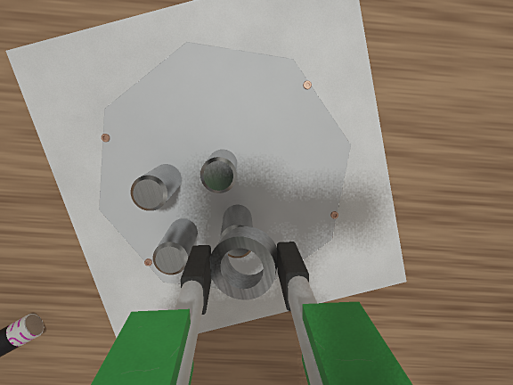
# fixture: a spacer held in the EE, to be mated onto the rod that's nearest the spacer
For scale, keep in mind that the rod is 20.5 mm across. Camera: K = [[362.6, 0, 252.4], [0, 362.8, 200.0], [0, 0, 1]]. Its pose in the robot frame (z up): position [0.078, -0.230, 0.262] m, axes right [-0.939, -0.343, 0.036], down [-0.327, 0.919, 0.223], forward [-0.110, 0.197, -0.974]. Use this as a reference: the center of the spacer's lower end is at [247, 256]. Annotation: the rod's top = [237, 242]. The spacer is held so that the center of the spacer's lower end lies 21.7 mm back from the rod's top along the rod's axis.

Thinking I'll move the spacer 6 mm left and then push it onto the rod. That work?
Not yet. Swing the spacer's rear end 11.9° right, pivoting on its leading end. Then make that move, and guide it straight on.
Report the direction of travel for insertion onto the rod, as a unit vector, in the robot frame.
[0.00, 0.00, -1.00]
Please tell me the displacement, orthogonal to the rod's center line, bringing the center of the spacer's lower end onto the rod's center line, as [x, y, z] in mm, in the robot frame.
[5.2, 2.2, 0.0]
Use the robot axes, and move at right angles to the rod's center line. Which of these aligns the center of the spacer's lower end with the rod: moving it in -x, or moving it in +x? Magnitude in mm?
+x, 5 mm
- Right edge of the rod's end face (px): [251, 242]
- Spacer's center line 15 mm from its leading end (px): [242, 268]
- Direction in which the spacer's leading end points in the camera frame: [0.17, -0.23, 0.96]
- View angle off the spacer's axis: 24.6°
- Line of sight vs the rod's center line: 19.5°
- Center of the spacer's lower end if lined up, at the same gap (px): [236, 256]
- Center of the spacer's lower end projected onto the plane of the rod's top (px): [246, 242]
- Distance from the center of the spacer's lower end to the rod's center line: 6 mm
